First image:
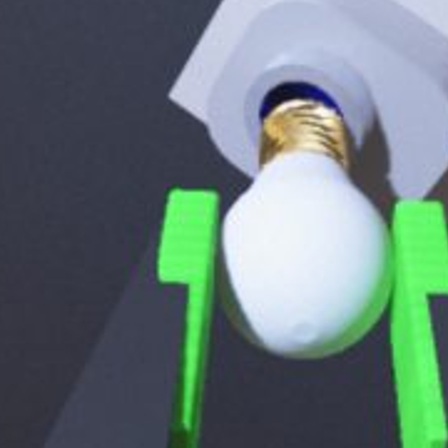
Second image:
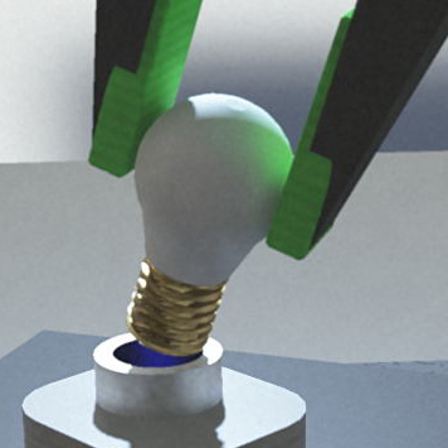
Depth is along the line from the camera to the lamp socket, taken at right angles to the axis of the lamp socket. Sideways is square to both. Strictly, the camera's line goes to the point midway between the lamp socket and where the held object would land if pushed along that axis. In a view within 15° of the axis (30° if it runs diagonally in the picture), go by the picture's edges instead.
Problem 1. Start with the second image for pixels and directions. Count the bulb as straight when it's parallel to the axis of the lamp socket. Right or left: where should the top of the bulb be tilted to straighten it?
left
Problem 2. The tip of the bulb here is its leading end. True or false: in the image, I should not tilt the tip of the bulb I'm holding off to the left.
True
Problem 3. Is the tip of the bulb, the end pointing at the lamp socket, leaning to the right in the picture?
No
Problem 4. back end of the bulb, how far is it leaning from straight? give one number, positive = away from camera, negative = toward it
-15°
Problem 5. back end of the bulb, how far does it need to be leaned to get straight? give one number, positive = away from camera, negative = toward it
+15°
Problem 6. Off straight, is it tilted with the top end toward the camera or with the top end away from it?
Top toward
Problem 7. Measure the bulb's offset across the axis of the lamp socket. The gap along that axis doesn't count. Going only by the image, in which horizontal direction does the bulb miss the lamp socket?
Rightward
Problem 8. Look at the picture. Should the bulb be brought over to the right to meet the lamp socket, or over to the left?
left
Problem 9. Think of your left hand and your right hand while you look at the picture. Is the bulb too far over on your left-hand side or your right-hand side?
It's too far over on the right-hand side.
